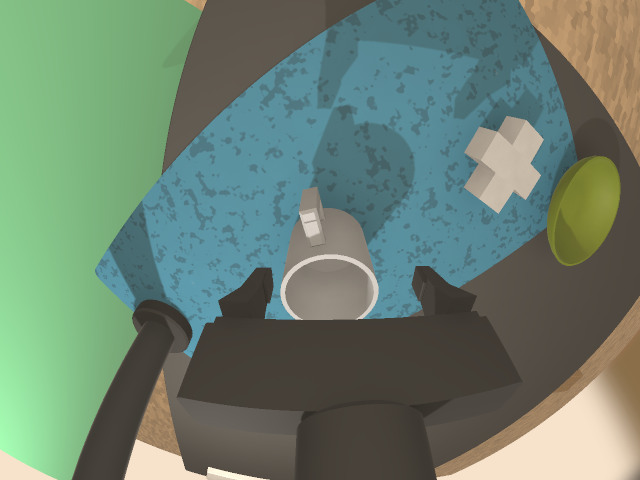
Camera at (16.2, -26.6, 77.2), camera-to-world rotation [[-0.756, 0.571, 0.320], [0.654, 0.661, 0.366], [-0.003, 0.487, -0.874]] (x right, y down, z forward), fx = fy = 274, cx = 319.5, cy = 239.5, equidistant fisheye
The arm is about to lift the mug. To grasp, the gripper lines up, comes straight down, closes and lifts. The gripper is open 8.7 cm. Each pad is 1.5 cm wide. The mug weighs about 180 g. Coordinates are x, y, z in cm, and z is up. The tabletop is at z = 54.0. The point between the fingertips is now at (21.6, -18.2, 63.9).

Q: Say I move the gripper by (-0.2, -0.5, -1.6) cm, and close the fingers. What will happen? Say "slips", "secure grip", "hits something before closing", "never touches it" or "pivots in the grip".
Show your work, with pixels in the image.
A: Open fingertips: (272, 255) and (404, 254)
Their height above the table: 8.3 cm
Way in: clear.
Between the pads: nothing. They close 0.4 cm short of it.
Answer: never touches it
